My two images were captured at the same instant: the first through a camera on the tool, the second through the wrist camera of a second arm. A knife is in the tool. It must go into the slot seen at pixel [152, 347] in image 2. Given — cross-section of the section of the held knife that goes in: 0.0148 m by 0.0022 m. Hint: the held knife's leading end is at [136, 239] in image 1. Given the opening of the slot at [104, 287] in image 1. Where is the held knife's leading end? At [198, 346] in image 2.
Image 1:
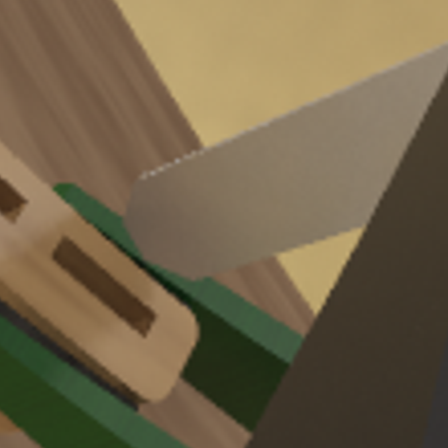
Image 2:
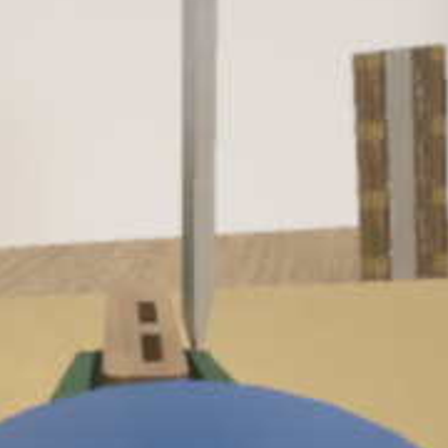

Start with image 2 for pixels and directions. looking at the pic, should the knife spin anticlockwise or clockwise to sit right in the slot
anticlockwise

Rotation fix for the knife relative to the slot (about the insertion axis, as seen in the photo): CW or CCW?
CCW

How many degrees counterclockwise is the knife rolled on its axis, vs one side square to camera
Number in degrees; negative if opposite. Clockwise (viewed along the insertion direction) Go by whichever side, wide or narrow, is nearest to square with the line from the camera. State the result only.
-15

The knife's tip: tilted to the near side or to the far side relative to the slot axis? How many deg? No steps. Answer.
1° to the far side

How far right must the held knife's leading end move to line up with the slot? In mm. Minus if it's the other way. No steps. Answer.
-8.6

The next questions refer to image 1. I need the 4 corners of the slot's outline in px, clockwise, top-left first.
[64, 234], [157, 315], [144, 338], [49, 257]

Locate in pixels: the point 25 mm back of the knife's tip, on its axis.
[246, 198]

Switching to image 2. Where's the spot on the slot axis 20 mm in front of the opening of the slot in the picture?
[152, 242]

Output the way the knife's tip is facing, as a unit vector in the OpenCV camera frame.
[0.02, 0.96, 0.30]

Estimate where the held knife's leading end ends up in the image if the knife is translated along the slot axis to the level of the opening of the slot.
[198, 347]

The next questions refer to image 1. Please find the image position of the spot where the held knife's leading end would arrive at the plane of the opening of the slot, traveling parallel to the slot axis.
[135, 239]

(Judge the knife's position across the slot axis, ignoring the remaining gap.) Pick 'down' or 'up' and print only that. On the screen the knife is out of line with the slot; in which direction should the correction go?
down

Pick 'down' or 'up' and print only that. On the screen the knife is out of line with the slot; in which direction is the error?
up

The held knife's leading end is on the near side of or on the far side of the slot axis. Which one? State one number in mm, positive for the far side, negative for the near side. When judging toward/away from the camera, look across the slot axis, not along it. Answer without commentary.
7.6

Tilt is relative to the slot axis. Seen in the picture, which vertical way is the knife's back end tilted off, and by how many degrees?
Down, 2°

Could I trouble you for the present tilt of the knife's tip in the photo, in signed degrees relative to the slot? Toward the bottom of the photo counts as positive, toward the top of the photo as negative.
-2°

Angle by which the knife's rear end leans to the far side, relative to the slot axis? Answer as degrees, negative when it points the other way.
0
